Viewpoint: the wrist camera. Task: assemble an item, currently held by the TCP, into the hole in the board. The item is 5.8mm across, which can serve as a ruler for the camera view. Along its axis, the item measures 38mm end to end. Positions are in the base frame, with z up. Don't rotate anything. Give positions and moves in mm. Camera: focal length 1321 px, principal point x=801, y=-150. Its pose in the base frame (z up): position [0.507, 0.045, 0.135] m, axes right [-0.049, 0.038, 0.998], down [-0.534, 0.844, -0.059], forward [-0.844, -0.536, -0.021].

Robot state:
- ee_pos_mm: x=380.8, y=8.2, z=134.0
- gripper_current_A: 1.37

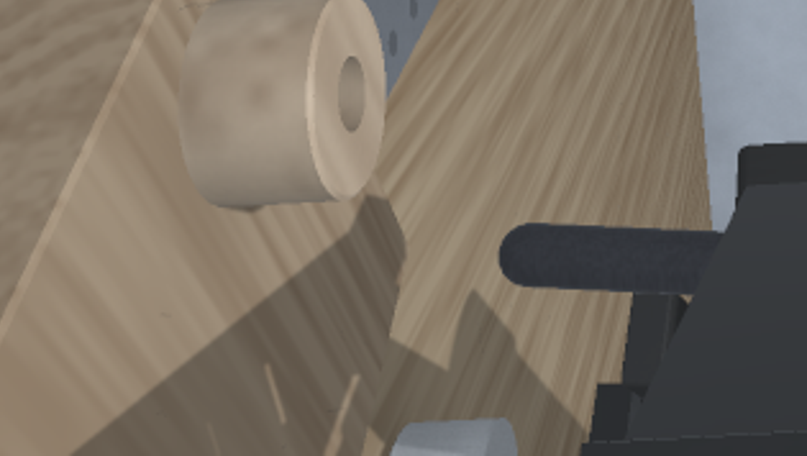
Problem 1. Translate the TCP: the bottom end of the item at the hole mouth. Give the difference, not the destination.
x=18.6, y=-9.0, z=-9.0
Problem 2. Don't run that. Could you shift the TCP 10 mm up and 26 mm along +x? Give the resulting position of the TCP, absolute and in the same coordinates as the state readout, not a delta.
x=406.8, y=8.2, z=144.0
